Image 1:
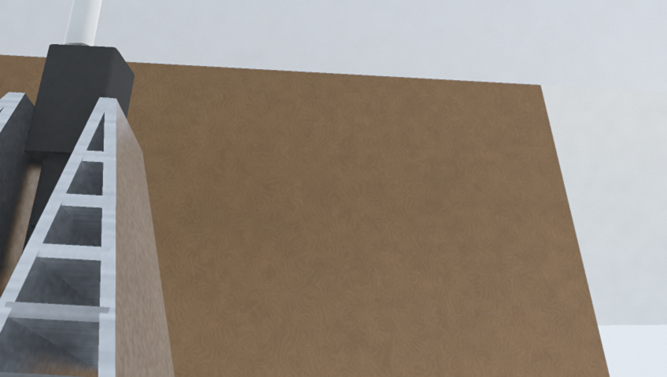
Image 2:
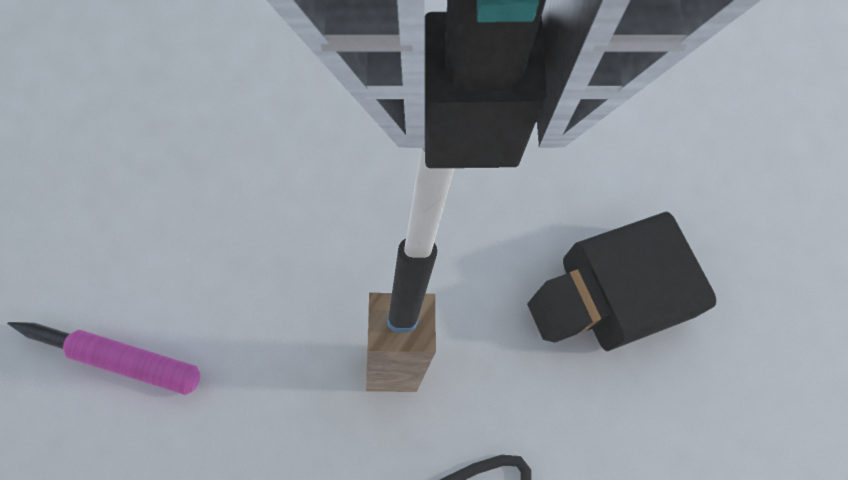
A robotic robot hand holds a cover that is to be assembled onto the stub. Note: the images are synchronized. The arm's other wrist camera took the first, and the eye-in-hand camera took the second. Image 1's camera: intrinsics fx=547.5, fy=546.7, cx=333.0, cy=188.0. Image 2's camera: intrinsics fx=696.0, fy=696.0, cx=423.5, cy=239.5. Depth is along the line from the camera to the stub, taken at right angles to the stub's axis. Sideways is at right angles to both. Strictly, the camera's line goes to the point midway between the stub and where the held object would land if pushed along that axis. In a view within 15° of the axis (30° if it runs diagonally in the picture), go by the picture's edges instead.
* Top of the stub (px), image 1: [77, 48]
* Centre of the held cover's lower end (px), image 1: [94, 59]
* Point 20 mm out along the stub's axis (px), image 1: [60, 134]
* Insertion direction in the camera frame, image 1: [-0.03, -0.90, 0.43]
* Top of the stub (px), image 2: [440, 145]
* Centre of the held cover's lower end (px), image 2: [471, 131]
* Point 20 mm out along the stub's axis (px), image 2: [459, 62]
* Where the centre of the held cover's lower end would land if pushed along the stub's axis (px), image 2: [467, 143]
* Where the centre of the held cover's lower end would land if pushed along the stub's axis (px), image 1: [96, 46]
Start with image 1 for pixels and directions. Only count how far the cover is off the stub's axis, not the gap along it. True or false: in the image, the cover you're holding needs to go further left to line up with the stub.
True
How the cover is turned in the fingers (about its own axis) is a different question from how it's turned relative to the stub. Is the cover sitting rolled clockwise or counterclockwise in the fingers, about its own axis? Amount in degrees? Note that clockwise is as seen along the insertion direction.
Counterclockwise, 1 deg
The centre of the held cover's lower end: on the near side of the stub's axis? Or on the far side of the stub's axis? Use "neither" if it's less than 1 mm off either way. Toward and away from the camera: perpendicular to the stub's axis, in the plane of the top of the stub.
Near side
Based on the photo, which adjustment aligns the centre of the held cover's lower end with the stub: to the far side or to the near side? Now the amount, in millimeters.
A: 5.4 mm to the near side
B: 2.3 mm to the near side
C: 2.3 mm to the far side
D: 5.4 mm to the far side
C
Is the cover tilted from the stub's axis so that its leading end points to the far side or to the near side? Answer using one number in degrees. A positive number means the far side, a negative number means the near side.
-9
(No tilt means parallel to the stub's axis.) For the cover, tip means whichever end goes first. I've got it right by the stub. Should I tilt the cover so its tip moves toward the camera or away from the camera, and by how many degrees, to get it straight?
Tip away from the camera, 9°
